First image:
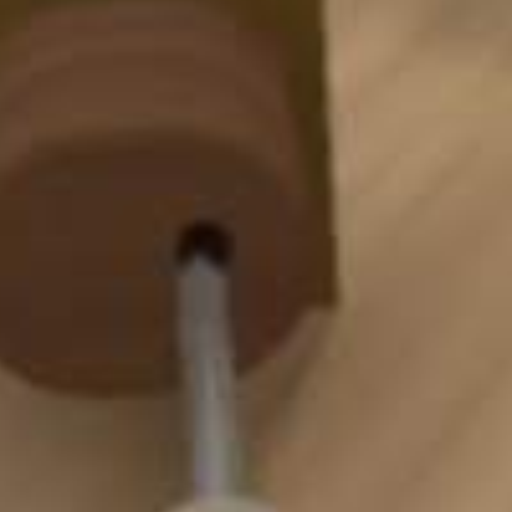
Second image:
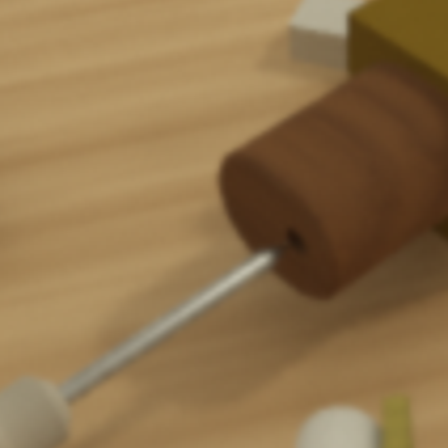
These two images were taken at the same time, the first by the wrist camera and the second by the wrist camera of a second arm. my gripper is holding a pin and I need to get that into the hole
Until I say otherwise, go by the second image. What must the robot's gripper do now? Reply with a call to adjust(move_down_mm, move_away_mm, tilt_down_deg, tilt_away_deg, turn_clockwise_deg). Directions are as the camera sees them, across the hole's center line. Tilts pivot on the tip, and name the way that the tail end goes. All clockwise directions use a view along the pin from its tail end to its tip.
adjust(0.3, -0.3, 0, 0, 0)
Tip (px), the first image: (198, 256)
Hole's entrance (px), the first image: (204, 247)
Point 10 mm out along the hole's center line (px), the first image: (210, 318)
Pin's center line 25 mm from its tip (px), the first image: (214, 453)
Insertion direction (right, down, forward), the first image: [0.01, -0.46, 0.89]
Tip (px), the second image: (287, 245)
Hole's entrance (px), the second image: (296, 242)
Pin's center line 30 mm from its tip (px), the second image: (93, 375)
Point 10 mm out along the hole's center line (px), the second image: (235, 283)
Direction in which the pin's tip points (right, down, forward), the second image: [0.73, -0.48, 0.49]
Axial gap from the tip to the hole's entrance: 1 mm
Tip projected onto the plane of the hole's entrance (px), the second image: (294, 240)
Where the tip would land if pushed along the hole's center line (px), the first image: (198, 248)

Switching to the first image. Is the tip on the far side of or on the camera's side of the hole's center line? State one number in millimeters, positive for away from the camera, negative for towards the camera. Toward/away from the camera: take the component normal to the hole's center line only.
0
